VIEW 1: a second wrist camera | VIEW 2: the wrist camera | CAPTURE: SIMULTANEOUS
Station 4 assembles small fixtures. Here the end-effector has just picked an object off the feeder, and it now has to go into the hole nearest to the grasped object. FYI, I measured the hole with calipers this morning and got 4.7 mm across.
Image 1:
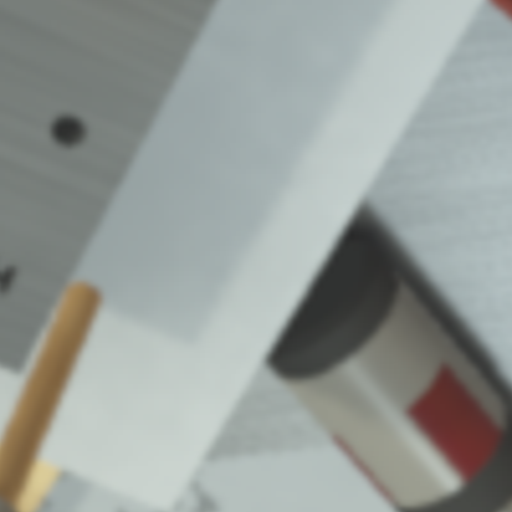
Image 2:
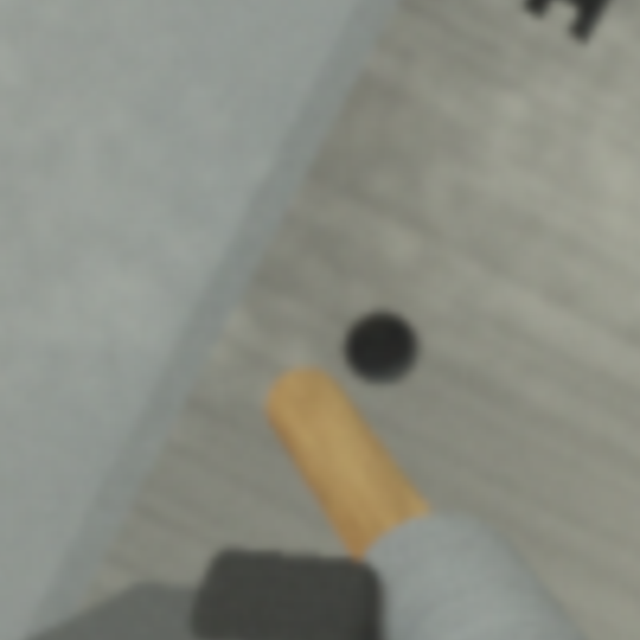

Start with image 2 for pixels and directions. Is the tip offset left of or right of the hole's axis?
left
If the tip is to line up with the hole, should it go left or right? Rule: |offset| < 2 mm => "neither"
right
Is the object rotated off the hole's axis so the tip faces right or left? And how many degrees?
left, 7 deg
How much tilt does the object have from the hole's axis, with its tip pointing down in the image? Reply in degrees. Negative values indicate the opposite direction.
-2
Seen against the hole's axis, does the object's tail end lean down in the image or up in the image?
down
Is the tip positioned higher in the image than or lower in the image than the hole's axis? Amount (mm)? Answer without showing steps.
higher, 2.8 mm
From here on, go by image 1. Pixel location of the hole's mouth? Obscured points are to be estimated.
[68, 131]
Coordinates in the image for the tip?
[83, 297]
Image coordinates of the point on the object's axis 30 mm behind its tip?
[12, 463]
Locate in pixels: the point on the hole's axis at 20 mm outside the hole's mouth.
[47, 215]
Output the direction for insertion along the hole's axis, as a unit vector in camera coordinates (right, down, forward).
[0.11, -0.49, 0.87]
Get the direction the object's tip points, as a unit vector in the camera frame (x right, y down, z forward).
[0.23, -0.46, 0.86]
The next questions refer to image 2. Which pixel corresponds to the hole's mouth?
[381, 348]
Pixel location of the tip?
[305, 406]
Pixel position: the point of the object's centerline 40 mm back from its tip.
[441, 608]
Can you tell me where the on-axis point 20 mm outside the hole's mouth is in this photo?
[398, 409]
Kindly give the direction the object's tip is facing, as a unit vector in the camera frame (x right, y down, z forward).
[-0.24, -0.25, 0.94]
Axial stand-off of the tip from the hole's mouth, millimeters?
32.8 mm
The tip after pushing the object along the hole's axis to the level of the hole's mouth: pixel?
[291, 305]
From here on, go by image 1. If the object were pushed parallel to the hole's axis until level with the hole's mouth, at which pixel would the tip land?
[113, 149]
